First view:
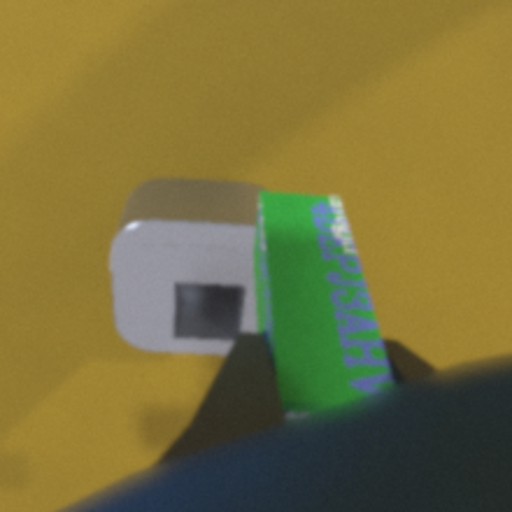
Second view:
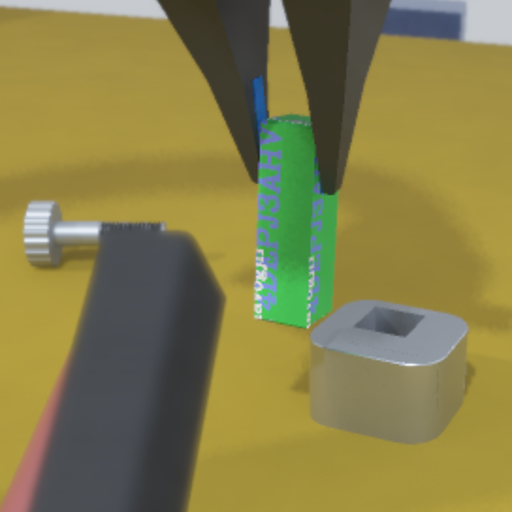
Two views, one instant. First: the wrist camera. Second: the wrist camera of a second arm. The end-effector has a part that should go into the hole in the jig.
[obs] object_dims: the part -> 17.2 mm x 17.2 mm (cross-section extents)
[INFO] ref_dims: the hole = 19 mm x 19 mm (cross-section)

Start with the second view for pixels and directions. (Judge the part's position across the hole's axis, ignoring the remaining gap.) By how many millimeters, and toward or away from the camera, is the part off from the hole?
24 mm toward the camera.

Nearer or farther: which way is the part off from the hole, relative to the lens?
Nearer

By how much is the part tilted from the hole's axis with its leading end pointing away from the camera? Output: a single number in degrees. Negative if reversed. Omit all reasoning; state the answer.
-4

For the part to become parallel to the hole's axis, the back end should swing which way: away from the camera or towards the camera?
towards

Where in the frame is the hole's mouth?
[390, 321]

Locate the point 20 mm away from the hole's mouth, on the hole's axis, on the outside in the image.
[392, 267]

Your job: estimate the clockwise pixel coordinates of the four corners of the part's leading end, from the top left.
[258, 319], [283, 305], [327, 313], [305, 329]

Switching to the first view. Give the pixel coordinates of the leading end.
[294, 224]

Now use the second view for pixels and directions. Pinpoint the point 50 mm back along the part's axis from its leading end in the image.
[300, 157]

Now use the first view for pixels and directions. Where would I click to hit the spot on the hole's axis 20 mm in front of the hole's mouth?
[207, 359]

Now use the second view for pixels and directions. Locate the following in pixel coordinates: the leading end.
[293, 316]

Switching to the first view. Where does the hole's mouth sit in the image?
[208, 312]

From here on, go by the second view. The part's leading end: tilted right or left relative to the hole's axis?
left

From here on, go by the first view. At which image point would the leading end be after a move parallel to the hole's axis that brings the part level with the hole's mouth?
[288, 201]

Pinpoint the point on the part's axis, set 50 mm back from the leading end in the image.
[321, 390]

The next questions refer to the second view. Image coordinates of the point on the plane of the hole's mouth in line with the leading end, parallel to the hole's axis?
[293, 353]

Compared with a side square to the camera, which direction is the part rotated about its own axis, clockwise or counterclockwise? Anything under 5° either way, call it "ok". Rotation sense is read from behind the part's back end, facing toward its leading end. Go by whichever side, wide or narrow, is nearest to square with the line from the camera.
clockwise

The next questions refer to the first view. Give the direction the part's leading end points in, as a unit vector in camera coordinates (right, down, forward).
[0.00, -0.75, 0.66]

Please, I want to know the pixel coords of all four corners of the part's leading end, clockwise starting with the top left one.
[263, 192], [333, 198], [322, 254], [257, 250]

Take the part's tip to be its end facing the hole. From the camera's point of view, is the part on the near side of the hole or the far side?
The near side.

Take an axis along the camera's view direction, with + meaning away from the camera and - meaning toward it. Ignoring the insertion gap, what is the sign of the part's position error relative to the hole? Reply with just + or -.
-

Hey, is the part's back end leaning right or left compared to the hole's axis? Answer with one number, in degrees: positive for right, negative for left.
-1

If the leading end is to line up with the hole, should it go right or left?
left

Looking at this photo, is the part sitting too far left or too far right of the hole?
It's sitting too far right.
